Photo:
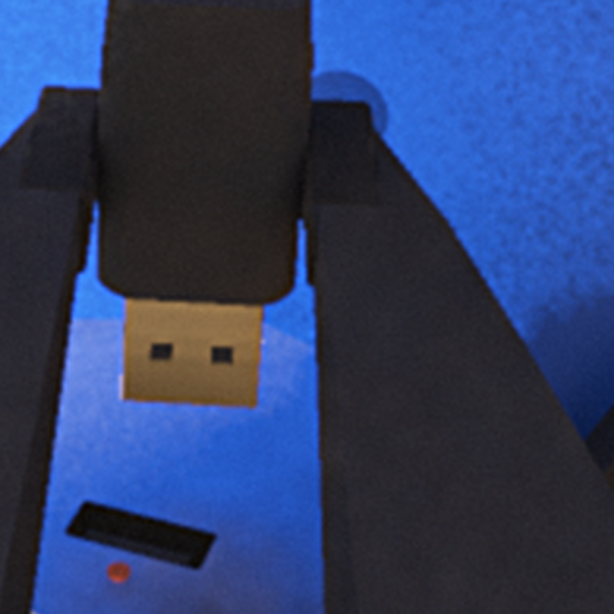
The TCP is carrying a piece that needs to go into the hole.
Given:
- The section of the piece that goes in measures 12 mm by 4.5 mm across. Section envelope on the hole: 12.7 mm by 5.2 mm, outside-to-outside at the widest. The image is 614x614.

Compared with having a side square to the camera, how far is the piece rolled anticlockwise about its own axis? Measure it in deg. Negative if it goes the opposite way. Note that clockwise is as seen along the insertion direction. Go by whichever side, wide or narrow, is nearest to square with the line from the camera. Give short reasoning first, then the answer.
Across its tip, its midline runs from [122, 388] to [257, 395]
Square to the camera, that would run from [122, 388] to [257, 395]
So it's rolled about 0°
So: 0

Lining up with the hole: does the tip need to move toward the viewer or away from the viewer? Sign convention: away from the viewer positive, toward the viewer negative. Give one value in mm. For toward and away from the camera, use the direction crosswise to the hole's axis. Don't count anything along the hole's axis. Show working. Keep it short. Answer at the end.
Tip at [189, 391], hole at [140, 534]
Gap along the axis ≈ 9.0 mm
Pushed straight in, it lands at [185, 471]
Its miss has a component of 64.8 px away from the viewer
Scale that way ≈ 7.22 px/mm
Offset = 64.8 / 7.22 = 9.0 mm
So: -9.0

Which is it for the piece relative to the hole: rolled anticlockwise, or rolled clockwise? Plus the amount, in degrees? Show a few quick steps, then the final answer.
Across its tip, its midline runs from [122, 388] to [257, 395]
Matched to the hole, that would run from [126, 376] to [254, 407]
So it's rolled about 17° anticlockwise
So: 17 deg anticlockwise
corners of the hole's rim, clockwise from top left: [83, 498], [218, 534], [200, 571], [61, 534]
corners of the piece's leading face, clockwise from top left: [124, 373], [257, 380], [257, 410], [120, 403]
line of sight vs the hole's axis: 50 deg
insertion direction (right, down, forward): [-0.03, 0.87, 0.49]
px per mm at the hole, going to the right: 11.5
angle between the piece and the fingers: 90 deg
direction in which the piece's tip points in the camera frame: [-0.03, 0.87, 0.49]
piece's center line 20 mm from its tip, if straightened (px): [200, 197]
